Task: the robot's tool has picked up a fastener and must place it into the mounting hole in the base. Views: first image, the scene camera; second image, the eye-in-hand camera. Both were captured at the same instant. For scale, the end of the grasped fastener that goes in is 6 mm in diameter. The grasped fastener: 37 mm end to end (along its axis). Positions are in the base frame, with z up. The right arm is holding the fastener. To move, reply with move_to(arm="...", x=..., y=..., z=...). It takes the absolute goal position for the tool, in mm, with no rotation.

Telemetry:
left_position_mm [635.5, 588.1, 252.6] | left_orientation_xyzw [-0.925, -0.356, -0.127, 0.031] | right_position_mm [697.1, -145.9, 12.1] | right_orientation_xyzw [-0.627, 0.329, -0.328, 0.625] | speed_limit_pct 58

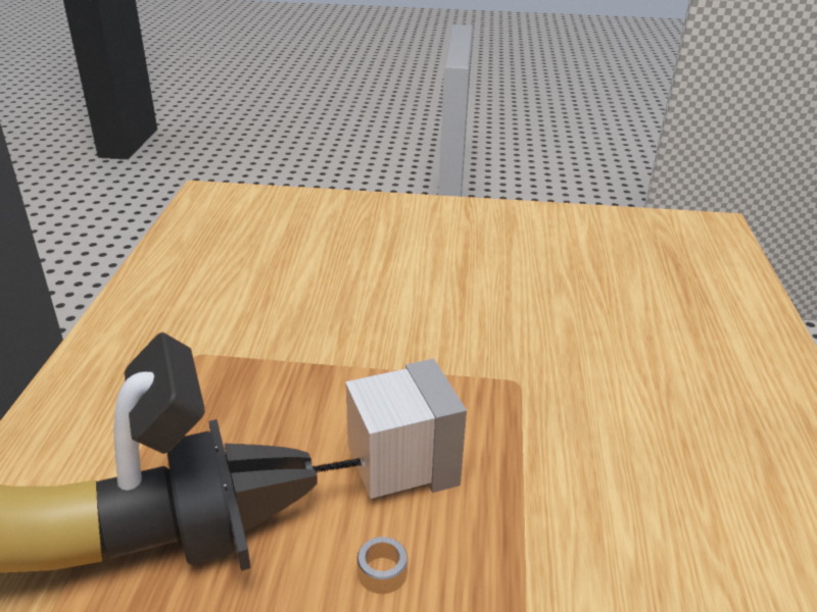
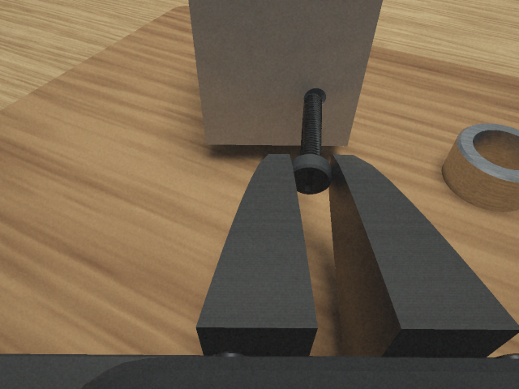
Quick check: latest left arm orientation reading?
[-0.925, -0.356, -0.127, 0.031]

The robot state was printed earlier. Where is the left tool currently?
[635.5, 588.1, 252.6]

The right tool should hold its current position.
move_to(arm="right", x=697.1, y=-145.9, z=12.1)
